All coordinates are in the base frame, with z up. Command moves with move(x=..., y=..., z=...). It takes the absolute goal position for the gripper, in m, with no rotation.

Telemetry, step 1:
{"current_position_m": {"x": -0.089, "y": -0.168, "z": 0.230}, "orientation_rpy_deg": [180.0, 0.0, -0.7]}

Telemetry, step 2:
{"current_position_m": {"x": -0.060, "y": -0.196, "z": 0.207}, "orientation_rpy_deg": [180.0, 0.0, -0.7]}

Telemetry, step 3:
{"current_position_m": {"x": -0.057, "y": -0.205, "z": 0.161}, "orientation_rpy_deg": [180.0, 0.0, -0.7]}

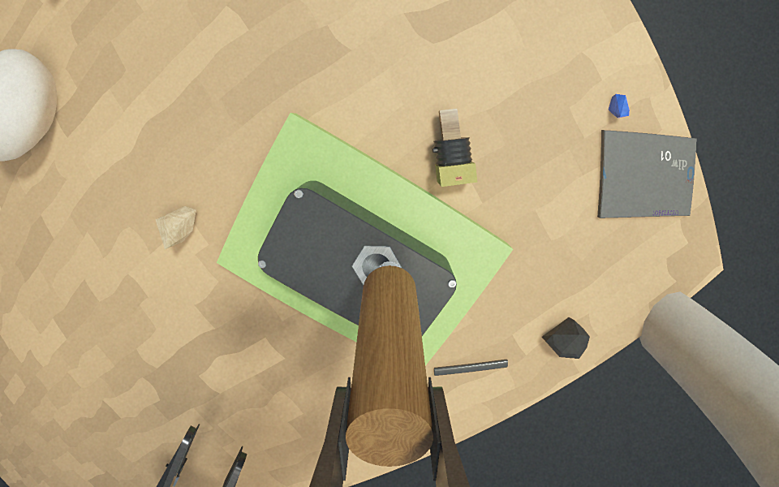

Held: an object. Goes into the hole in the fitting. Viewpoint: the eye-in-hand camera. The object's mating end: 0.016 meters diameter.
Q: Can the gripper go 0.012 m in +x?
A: move(x=-0.045, y=-0.205, z=0.161)
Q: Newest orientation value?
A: [180.0, 0.0, -0.7]
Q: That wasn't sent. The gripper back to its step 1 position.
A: move(x=-0.089, y=-0.168, z=0.230)
